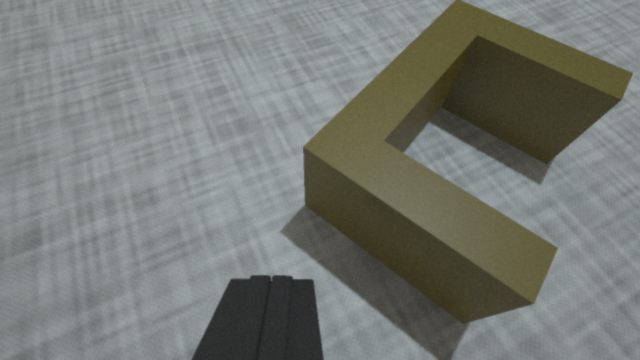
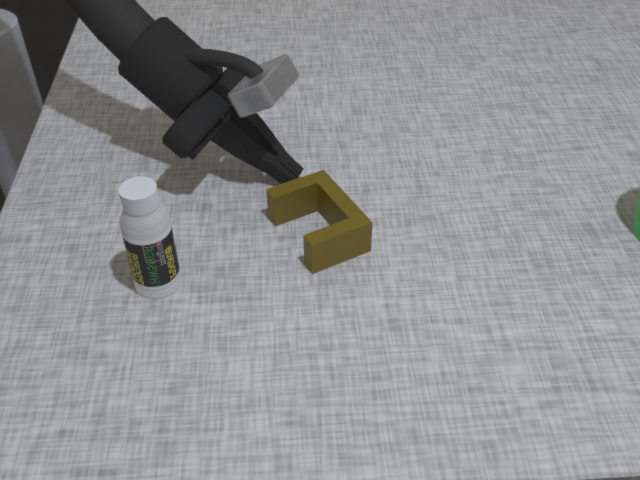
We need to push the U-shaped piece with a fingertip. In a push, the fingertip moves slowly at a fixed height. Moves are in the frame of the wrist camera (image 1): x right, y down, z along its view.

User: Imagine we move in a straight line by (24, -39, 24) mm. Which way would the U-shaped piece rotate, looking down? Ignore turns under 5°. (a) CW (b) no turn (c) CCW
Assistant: a

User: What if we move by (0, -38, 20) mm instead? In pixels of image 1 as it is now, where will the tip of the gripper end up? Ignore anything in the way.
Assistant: (281, 163)
